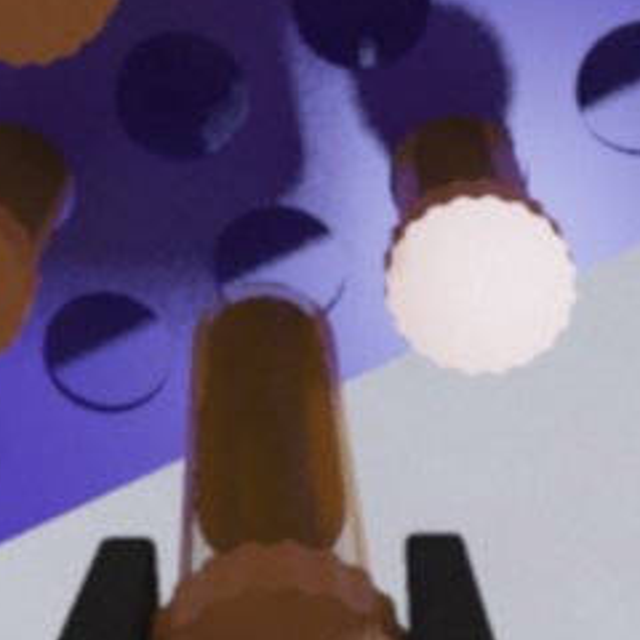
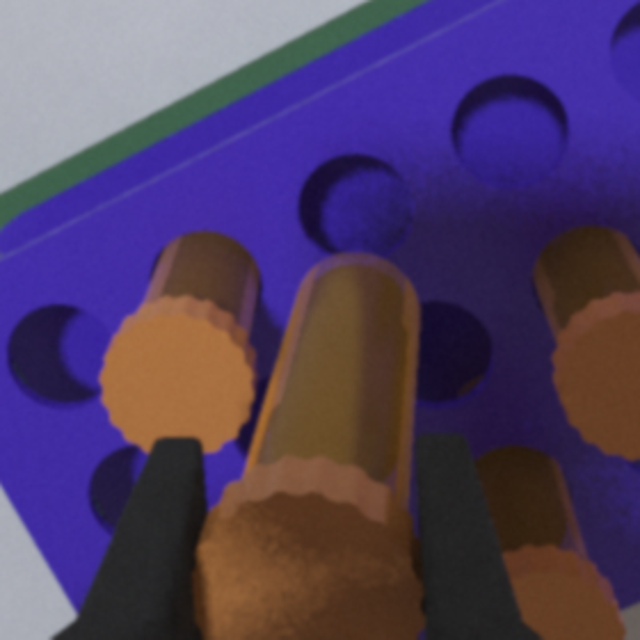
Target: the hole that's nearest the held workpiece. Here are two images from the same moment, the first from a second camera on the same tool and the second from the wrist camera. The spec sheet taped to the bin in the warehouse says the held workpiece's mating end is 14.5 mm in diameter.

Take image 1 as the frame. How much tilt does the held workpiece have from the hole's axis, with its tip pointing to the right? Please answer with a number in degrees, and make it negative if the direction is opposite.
-4
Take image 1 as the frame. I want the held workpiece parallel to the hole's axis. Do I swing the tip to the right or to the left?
Right
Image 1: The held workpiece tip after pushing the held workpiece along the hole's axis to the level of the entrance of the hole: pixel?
(276,246)
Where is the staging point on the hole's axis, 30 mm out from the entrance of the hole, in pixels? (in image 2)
(356,296)
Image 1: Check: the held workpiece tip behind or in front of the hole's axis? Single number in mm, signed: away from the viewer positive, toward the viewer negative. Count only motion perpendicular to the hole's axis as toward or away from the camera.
-2.7
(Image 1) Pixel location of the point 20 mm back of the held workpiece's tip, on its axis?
(268,444)
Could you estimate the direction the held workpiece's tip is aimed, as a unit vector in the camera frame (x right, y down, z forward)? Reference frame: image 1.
[0.01, -0.19, 0.98]
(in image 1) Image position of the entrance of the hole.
(278,268)
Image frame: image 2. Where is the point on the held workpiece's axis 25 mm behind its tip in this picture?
(339,411)
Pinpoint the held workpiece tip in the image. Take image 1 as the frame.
(263,345)
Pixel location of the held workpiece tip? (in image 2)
(357,308)
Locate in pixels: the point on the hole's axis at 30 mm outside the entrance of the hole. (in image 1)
(263,386)
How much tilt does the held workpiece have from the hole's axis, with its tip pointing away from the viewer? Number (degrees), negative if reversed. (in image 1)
1
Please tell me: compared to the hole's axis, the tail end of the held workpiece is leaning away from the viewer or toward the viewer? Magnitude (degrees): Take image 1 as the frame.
Toward, 1°
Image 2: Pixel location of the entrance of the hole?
(355,209)
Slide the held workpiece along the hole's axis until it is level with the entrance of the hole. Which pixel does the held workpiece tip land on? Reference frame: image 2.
(356,229)
